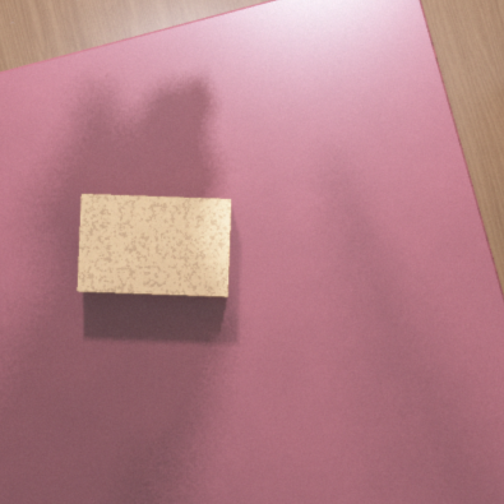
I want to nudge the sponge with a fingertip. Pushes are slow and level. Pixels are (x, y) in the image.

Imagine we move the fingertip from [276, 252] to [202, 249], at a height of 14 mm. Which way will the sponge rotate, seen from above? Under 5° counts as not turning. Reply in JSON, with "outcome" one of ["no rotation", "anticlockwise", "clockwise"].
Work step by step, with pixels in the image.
In the image, it goes mostly left.
The center of mass is at [155, 246].
The push's line passes through the center of mass.
Pushing left, through the center of mass, slides it with almost no turn.
Answer: {"outcome": "no rotation"}
